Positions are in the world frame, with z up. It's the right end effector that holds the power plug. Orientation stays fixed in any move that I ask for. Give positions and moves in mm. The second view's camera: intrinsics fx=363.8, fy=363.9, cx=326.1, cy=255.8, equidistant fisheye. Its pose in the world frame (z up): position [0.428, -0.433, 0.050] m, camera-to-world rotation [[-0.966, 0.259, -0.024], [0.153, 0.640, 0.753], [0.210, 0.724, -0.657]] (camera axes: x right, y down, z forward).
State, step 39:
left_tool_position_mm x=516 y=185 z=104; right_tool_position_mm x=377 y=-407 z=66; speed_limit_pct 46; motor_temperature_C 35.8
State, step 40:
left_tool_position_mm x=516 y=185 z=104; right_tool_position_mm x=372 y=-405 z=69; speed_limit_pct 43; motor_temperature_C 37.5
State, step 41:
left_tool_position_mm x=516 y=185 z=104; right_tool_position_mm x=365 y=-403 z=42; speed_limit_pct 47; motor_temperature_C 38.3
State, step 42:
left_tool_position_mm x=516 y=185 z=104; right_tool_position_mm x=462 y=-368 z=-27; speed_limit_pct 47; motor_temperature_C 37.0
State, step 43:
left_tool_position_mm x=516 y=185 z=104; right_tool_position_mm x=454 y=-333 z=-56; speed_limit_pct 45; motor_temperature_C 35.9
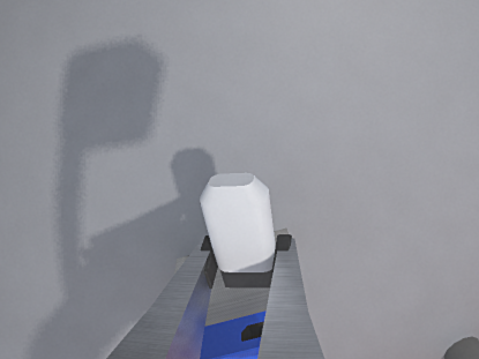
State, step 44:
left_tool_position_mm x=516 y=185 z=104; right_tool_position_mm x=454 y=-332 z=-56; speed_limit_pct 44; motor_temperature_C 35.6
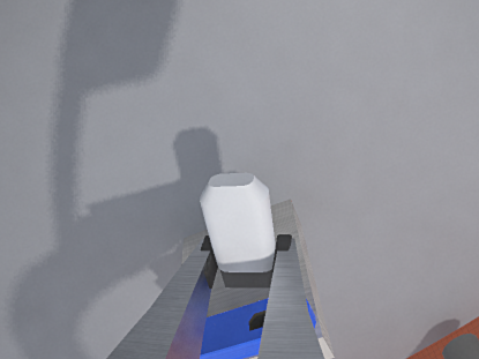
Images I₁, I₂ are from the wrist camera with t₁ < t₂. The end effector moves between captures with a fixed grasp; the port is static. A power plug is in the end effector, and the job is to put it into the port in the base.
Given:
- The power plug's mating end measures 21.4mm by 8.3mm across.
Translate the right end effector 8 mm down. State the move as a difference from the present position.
x=0 y=0 z=-8
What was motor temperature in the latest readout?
35.6 C
